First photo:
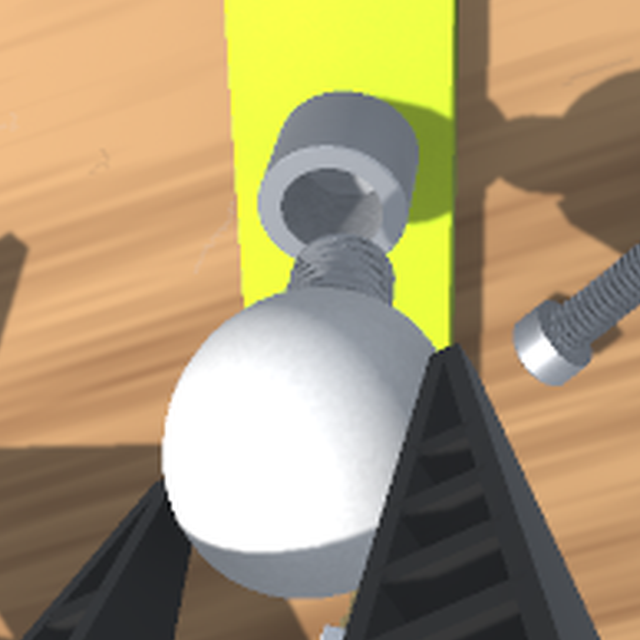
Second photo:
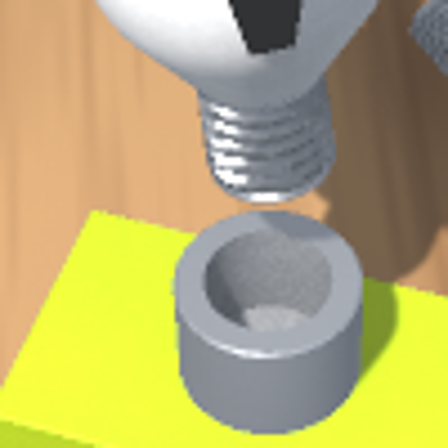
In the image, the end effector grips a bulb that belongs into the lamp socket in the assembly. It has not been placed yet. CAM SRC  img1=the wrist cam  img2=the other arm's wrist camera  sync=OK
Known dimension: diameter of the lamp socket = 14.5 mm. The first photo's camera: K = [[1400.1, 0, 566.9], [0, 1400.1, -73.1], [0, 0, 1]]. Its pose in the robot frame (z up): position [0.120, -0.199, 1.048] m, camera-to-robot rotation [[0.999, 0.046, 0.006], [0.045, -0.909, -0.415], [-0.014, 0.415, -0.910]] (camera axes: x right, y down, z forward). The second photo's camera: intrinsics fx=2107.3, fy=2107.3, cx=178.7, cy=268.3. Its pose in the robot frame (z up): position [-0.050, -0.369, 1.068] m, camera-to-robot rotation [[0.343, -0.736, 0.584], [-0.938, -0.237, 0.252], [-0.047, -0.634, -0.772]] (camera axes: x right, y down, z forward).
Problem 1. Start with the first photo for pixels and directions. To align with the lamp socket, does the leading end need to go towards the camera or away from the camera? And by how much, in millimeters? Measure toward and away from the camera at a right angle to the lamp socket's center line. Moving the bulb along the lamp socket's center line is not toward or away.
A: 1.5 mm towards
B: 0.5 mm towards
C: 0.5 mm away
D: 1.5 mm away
D
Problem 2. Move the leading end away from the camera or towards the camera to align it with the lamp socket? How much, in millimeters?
1.5 mm away
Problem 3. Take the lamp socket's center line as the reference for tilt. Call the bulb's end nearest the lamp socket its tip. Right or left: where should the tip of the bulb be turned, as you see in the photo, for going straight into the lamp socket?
right
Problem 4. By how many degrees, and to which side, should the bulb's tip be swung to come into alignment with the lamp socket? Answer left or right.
2 degrees, right
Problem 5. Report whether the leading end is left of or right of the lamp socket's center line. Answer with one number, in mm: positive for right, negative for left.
3.8
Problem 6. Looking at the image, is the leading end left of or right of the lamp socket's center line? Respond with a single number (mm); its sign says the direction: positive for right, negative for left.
3.8
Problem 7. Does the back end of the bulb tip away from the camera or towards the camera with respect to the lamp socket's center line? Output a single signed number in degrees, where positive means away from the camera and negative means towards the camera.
-7
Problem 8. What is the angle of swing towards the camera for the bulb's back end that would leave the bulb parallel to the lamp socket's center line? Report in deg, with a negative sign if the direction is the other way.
-7
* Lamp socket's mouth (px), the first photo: (332, 211)
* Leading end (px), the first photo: (343, 276)
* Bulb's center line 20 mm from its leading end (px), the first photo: (327, 368)
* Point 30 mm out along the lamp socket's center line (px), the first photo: (291, 358)
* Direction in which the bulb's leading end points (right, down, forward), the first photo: [-0.06, -0.31, 0.95]
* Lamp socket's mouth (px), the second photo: (267, 279)
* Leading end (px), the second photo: (272, 163)
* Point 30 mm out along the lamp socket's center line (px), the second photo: (263, 92)
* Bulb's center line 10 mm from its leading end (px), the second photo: (262, 92)
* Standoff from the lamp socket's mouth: 15.0 mm
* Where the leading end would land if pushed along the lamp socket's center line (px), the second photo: (274, 252)
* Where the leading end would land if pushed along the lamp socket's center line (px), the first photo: (360, 208)
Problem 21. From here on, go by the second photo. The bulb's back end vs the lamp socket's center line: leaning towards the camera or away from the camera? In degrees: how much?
6° away
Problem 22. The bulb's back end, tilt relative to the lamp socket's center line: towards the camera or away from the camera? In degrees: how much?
6° away
